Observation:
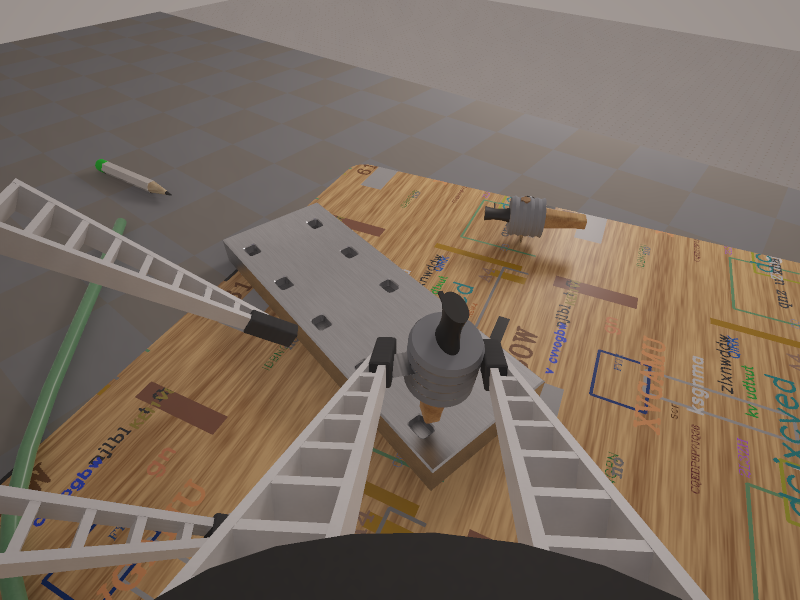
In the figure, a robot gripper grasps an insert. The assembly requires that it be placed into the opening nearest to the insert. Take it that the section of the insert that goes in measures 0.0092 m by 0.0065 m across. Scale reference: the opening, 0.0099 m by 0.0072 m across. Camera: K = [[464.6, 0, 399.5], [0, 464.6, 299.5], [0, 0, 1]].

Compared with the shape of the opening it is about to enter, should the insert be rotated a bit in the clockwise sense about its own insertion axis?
No
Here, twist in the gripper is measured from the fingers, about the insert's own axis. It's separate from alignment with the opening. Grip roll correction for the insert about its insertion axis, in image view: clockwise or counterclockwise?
clockwise
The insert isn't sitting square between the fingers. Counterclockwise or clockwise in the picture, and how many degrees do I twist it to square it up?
Clockwise, 18°
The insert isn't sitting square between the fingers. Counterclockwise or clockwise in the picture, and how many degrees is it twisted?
Counterclockwise, 18°
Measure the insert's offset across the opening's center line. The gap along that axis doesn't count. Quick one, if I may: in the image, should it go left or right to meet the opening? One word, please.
left
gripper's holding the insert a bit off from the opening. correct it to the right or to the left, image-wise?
to the left
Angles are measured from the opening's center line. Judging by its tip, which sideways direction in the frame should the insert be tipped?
Right
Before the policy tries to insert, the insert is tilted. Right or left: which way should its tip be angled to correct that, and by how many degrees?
Right, 5 degrees
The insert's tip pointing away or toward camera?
away
